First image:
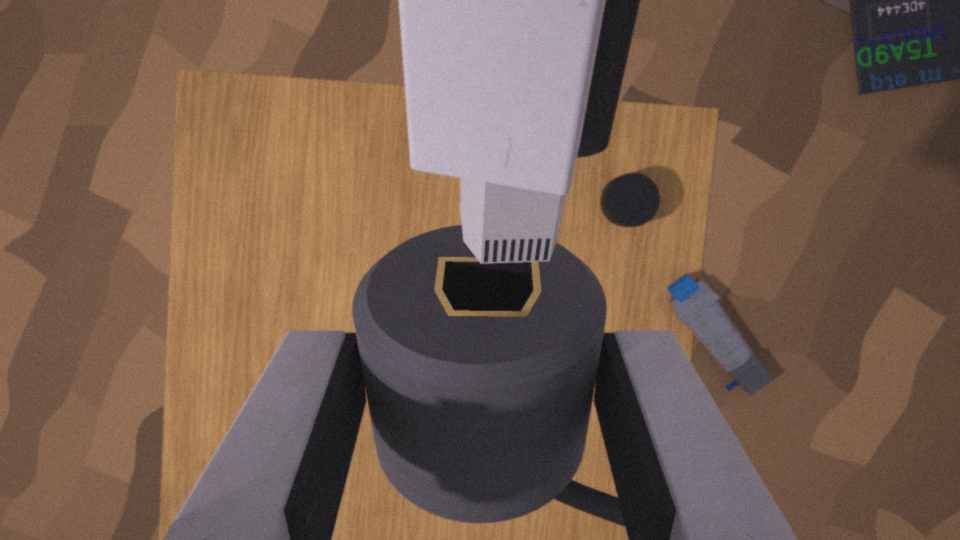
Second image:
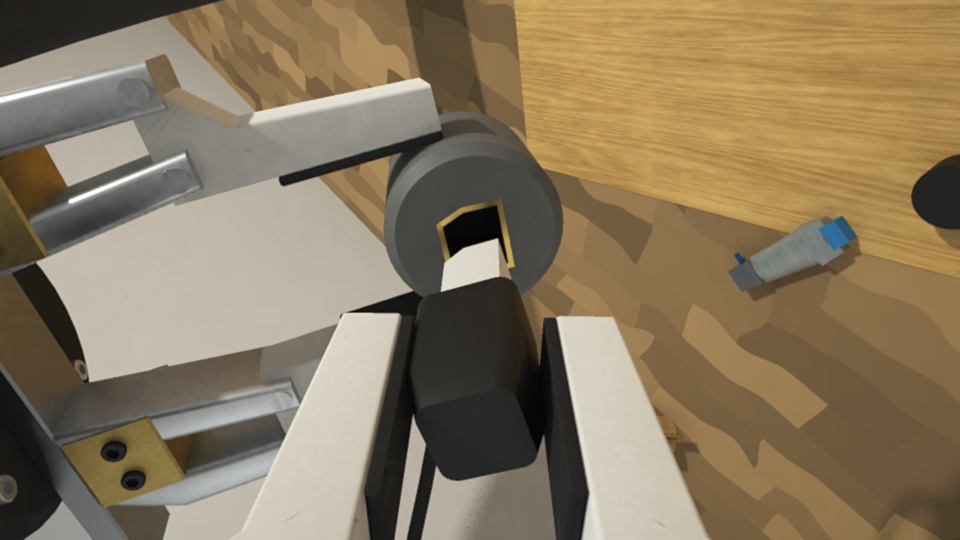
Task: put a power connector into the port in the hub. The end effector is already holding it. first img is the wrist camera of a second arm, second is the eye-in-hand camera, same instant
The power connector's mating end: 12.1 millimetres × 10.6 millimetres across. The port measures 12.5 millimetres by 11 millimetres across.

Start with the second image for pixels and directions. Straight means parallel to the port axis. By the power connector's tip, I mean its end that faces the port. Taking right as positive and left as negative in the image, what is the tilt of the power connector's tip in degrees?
7.7°
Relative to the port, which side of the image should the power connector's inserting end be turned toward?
Left
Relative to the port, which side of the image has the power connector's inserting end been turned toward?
Right
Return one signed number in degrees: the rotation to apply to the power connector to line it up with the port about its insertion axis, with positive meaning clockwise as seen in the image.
6.6
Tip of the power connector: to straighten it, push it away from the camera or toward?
Away
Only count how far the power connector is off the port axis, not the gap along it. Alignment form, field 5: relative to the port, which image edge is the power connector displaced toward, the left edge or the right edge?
Left edge
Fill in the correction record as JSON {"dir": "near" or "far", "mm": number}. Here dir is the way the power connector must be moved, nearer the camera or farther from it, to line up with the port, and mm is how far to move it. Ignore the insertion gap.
{"dir": "near", "mm": 2.7}
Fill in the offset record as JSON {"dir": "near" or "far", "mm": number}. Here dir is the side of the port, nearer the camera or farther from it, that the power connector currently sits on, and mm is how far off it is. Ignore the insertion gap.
{"dir": "far", "mm": 2.7}
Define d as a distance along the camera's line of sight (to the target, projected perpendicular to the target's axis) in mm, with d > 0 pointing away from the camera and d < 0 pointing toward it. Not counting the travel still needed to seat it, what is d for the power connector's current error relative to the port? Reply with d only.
2.7
